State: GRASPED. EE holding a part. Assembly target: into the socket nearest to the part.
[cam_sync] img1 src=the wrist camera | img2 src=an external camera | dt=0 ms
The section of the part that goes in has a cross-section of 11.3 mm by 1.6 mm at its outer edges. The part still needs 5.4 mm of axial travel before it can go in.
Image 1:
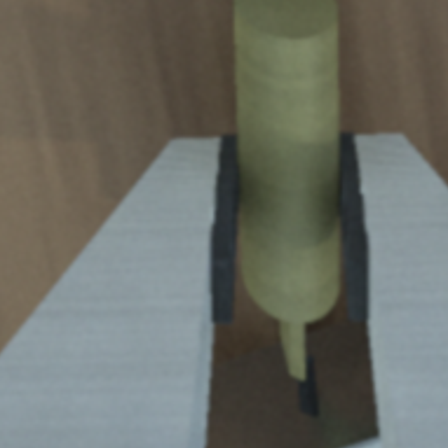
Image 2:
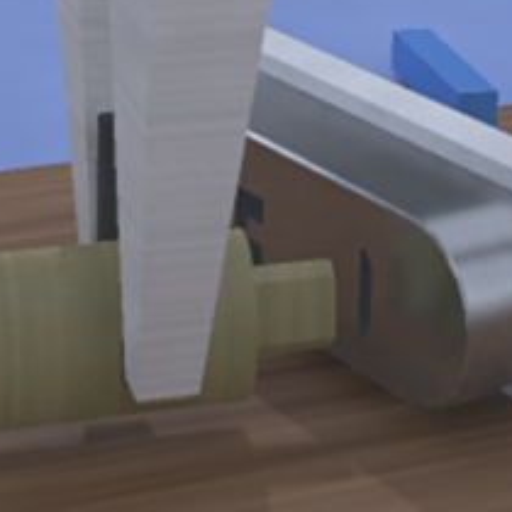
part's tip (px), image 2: (332, 304)
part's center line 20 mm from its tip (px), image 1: (288, 211)
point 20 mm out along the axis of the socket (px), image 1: (254, 257)
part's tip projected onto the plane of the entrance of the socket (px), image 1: (305, 387)

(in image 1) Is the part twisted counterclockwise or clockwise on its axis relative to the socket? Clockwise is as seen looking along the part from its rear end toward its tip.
counterclockwise

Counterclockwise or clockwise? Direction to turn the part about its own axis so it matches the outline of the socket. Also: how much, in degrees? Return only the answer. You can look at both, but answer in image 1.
6° clockwise
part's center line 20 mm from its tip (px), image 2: (179, 321)
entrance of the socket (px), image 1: (307, 386)
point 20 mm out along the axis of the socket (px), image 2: (235, 330)

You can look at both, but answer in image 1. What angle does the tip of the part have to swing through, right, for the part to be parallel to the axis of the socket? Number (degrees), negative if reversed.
18

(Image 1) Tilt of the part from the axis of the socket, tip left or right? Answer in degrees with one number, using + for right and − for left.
-18
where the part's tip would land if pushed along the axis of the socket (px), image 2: (366, 295)
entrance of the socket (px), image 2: (365, 295)
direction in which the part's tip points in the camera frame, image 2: [0.96, -0.04, 0.27]
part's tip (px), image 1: (291, 354)

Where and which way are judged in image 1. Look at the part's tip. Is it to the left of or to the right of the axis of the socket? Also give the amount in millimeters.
0.3 mm left

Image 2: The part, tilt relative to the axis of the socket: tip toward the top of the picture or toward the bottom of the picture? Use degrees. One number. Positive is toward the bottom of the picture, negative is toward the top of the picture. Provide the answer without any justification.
8
